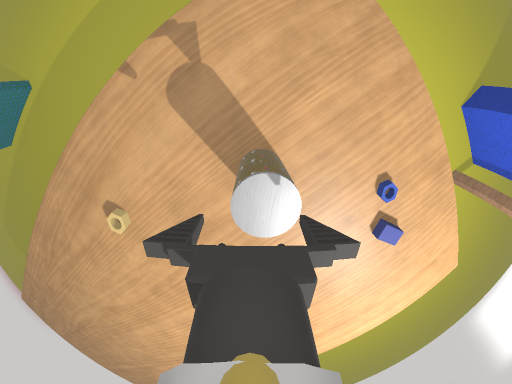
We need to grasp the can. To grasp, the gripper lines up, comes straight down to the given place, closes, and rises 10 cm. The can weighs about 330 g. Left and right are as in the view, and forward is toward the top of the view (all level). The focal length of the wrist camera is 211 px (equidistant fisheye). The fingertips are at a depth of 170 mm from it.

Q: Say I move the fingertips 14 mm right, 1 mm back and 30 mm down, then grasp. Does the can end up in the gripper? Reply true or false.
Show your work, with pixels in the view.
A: Open fingertips: [224, 204] and [307, 204]
Their height above the table: 115 mm
Way in: clear.
The fingers overlap it by 7 mm from their tips.
Width at the pads: 65 mm
Once gripped, the pads press on it head-on.
Weight: about 330 g
Center of mass: [263, 185], 0 mm horizontally from the middle of where it's gripped
The pads can hold that.
Answer: true
